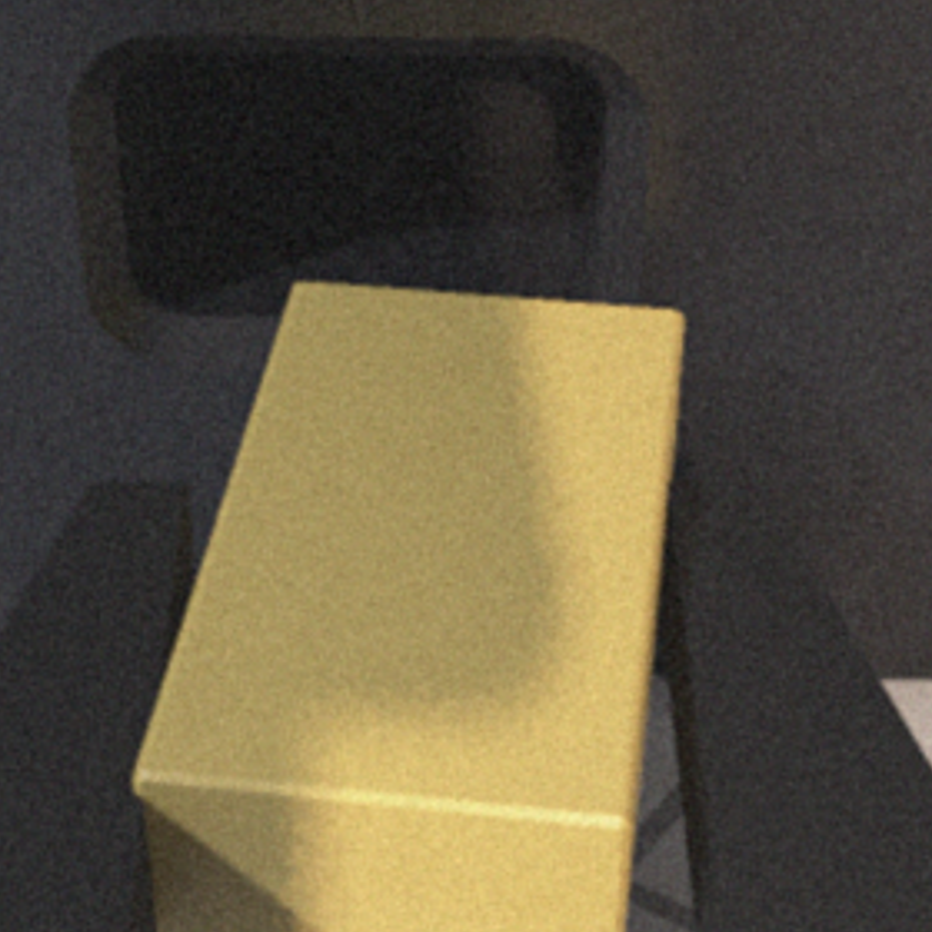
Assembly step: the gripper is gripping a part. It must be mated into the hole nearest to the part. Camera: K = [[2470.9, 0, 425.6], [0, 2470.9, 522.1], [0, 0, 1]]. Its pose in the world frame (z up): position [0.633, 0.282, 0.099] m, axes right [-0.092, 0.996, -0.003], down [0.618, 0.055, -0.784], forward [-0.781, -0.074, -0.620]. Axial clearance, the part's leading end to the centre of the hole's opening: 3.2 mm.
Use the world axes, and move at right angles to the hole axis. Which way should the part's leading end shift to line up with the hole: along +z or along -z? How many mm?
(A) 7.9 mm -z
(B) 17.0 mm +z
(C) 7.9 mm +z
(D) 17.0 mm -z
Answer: C

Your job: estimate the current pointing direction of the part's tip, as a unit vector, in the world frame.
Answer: [-1.00, 0.05, 0.01]

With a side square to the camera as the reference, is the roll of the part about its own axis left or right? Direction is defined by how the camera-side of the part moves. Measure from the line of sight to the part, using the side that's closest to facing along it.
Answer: left

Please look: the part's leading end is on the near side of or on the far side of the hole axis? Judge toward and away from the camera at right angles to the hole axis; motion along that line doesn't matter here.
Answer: far side

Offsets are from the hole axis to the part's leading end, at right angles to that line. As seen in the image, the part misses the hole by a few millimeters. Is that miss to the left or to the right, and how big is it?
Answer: To the right, 6.9 mm

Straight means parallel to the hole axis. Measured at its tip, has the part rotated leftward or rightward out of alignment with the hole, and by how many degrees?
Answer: Rightward, 6°
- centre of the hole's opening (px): [360, 211]
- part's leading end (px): [486, 378]
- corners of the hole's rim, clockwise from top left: [103, 71], [612, 77], [599, 342], [127, 336]
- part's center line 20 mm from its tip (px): [432, 634]
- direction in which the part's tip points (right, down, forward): [0.14, -0.63, 0.77]
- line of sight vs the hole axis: 31°
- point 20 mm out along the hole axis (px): [337, 448]
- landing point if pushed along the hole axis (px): [486, 342]
